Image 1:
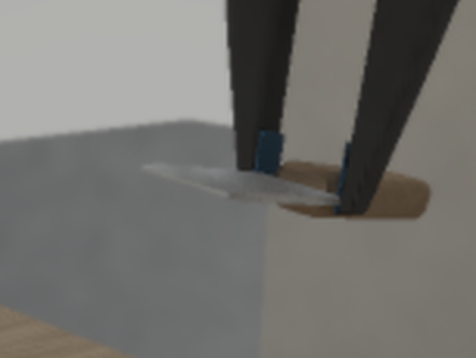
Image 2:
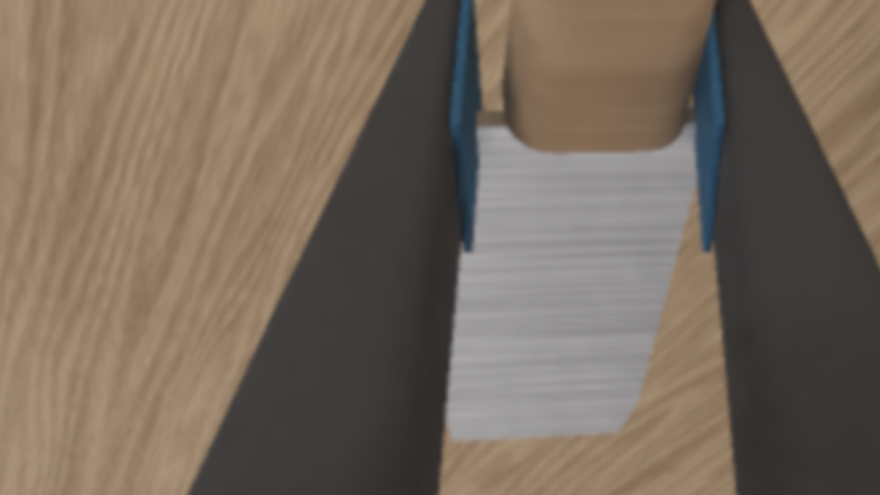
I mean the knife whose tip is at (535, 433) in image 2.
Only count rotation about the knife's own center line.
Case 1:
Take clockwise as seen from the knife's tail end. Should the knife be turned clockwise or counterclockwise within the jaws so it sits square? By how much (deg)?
Clockwise, 7°
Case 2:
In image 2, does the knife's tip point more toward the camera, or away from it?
Away
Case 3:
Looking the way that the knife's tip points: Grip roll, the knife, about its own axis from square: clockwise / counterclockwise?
Counterclockwise
